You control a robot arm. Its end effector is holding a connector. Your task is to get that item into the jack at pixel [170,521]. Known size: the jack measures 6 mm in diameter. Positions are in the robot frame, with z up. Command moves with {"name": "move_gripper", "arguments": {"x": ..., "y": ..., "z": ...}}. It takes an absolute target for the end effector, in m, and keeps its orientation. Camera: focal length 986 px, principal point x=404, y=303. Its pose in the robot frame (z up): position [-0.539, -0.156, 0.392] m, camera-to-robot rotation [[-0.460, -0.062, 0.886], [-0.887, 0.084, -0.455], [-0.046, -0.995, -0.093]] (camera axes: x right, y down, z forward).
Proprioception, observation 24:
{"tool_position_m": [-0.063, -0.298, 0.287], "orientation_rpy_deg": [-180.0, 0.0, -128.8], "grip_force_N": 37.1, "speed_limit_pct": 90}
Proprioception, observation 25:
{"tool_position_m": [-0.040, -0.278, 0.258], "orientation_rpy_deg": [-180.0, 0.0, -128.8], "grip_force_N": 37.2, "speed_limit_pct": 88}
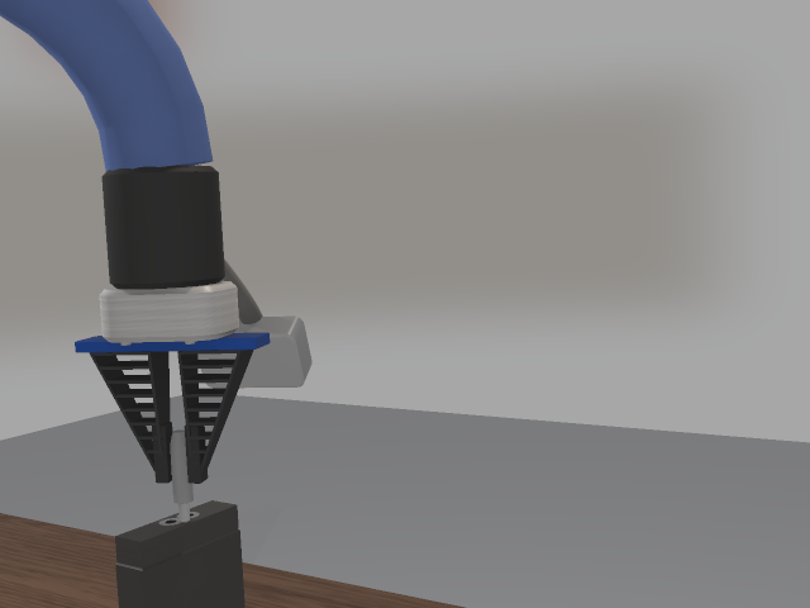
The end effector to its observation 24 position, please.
{"name": "move_gripper", "arguments": {"x": -0.063, "y": -0.298, "z": 0.287}}

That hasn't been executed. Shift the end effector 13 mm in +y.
{"name": "move_gripper", "arguments": {"x": -0.040, "y": -0.265, "z": 0.258}}

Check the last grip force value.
37.2 N
